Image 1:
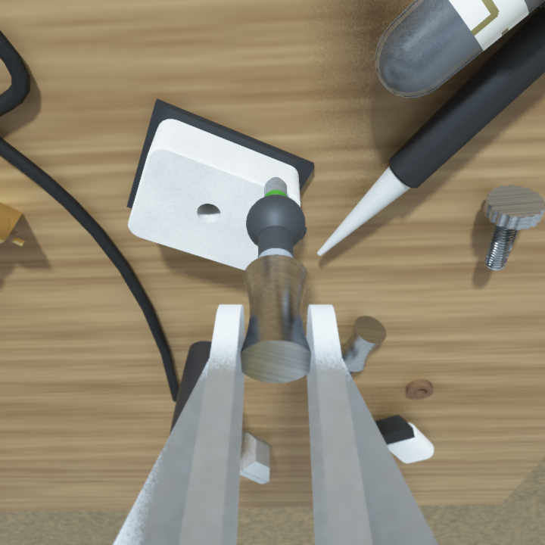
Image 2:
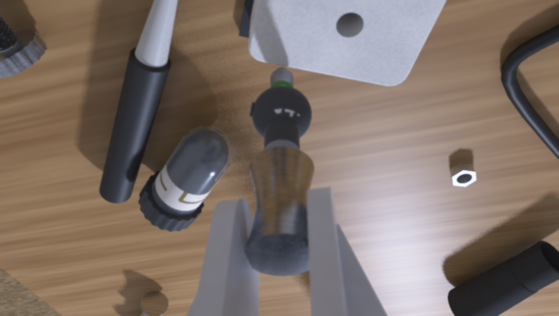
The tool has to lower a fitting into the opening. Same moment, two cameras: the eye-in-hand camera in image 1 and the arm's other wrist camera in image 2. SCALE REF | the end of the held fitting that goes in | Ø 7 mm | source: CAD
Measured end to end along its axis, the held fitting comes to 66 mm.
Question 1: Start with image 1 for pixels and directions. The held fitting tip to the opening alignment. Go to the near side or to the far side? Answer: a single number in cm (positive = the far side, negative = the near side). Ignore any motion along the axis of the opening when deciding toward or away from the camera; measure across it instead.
+1.48
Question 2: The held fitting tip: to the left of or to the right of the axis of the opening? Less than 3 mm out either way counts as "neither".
right
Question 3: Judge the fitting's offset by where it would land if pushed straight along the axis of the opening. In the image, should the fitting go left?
Yes
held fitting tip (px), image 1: (275, 182)
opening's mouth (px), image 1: (208, 213)
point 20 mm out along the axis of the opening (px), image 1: (201, 254)
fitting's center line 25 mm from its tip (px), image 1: (275, 235)
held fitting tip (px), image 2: (281, 73)
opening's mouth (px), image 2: (349, 25)
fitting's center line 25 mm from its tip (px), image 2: (281, 126)
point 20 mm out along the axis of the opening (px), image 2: (358, 65)
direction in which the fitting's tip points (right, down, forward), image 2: [0.00, -0.71, 0.70]
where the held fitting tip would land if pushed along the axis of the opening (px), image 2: (281, 72)
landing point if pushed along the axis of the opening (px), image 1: (275, 182)
